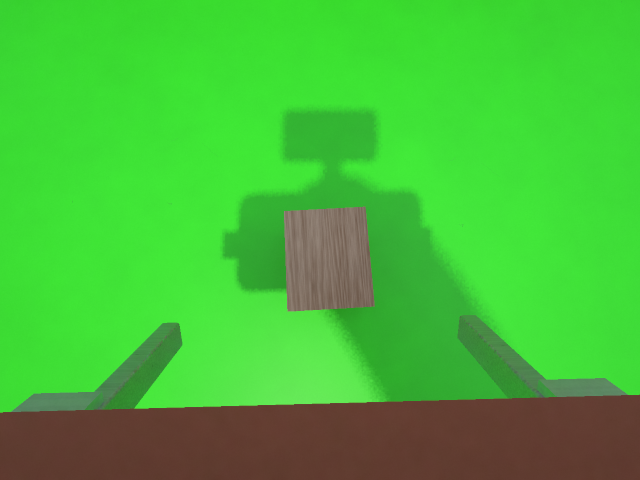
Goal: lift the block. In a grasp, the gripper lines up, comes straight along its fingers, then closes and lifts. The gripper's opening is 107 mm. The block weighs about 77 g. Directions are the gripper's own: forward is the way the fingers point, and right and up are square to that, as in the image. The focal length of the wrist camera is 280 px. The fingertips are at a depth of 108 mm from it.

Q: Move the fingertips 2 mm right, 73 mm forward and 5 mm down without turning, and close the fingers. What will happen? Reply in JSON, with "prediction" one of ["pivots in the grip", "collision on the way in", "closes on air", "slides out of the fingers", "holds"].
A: {"prediction": "holds"}
